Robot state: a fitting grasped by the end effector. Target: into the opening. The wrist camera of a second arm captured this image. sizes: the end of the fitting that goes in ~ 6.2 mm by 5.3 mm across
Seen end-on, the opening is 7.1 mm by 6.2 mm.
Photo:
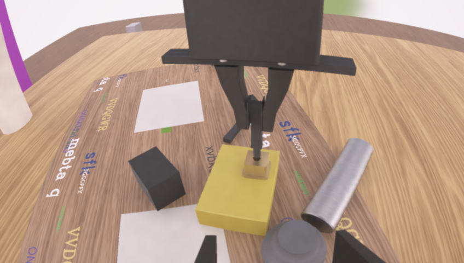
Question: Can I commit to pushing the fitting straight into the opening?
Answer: Yes. It's lined up and straight, so guide it straight in.
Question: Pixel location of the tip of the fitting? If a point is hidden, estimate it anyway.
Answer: (256, 156)
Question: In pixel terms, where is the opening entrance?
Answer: (256, 158)
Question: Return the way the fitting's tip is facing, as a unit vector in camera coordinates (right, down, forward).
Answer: [0.05, 0.78, 0.62]
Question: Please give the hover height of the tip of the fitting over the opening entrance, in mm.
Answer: 2 mm
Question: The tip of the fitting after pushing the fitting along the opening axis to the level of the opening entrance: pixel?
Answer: (256, 158)
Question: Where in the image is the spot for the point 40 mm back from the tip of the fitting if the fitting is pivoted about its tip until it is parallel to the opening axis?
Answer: (256, 114)
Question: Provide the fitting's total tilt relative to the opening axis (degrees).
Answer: 0°
